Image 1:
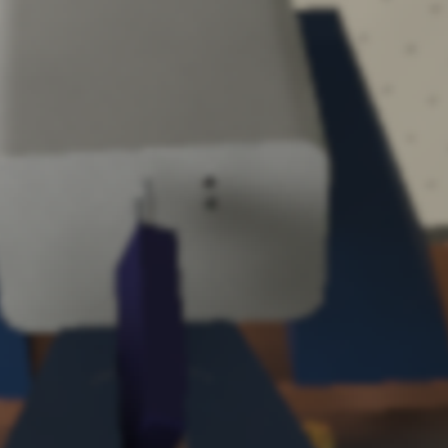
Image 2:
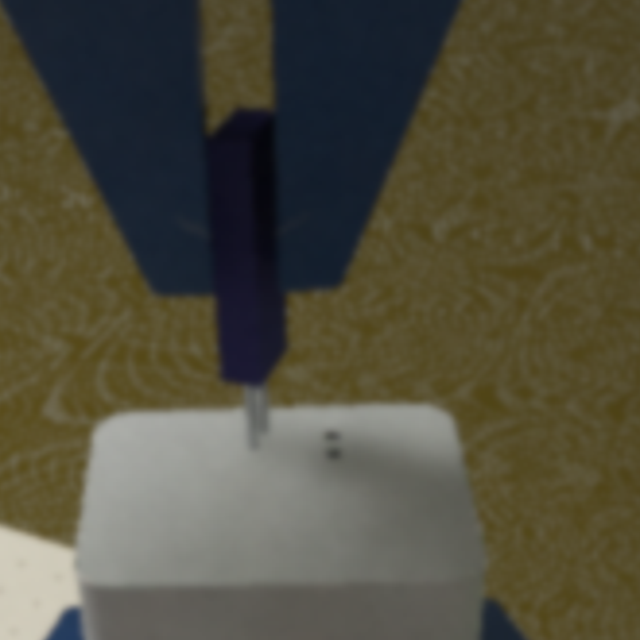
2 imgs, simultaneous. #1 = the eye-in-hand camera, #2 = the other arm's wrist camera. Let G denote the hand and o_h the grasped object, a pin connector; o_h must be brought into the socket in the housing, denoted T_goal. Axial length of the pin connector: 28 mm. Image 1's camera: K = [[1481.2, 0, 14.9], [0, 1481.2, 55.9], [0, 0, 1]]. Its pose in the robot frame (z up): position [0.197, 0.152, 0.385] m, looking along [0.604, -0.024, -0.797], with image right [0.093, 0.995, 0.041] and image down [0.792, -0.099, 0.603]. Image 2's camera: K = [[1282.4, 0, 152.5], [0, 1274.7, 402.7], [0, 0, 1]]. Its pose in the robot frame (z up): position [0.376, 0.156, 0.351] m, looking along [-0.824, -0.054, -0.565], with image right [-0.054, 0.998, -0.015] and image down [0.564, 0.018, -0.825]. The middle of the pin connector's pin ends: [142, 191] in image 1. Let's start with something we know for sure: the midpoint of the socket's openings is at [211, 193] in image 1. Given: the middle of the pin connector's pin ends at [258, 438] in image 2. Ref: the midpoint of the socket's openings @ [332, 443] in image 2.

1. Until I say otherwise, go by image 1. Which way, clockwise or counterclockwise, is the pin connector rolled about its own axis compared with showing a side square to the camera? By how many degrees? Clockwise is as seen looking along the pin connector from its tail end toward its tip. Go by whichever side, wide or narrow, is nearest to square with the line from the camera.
Can't tell exactly from this view: probably between 48.0° clockwise and 12.0° clockwise. A closer look or another angle would help.

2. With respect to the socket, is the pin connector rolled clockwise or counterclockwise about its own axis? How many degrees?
Can't tell exactly from this view: somewhere between 45.0° clockwise and 9.0° clockwise. I'd look again from closer, or from another side.

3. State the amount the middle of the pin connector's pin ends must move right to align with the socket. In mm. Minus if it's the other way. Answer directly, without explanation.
6

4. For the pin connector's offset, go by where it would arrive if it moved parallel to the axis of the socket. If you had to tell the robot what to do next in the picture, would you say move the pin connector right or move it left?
I'd say move it right.

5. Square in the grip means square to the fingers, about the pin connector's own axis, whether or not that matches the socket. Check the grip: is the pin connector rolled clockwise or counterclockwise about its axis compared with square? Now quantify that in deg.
Can't tell exactly from this view: somewhere between 54.0° clockwise and 18.0° clockwise. I'd look again from closer, or from another side.

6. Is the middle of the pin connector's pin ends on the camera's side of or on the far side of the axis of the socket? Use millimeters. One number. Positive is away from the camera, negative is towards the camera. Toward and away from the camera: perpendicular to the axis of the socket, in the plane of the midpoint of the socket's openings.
-1
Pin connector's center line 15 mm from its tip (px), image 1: [148, 315]
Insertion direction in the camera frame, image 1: [0.02, -0.61, 0.80]
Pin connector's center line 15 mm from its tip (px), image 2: [250, 282]
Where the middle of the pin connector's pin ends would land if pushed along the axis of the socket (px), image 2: [258, 440]
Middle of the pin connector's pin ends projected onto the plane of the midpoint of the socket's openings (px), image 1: [142, 190]
